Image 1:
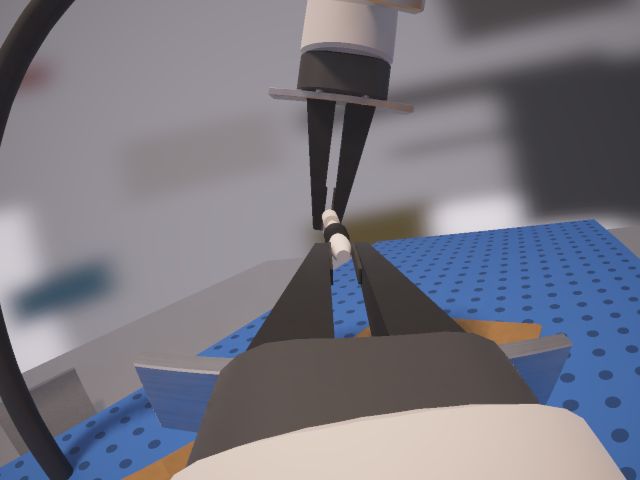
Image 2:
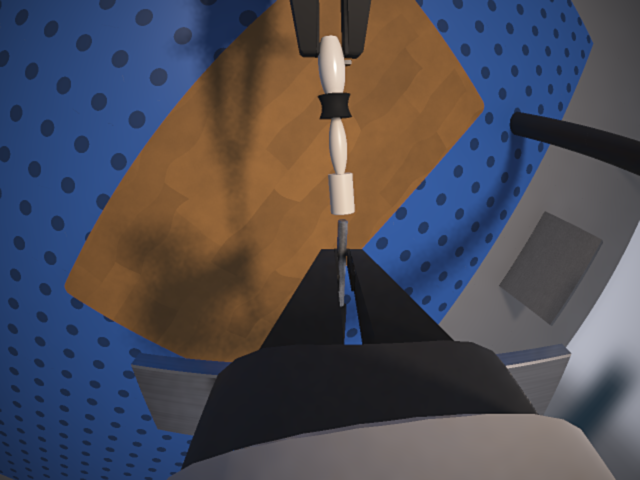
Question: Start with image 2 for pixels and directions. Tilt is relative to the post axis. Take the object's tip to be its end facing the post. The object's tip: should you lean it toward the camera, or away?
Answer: away
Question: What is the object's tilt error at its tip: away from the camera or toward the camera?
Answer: The tip is off by 7° toward the camera.
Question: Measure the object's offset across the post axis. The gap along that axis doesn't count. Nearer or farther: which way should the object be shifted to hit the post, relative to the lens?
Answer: Farther
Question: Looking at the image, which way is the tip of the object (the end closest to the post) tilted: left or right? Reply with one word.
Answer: right
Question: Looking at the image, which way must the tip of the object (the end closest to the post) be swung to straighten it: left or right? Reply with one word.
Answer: left
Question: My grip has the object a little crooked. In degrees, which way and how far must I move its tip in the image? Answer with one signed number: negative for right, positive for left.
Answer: 6°
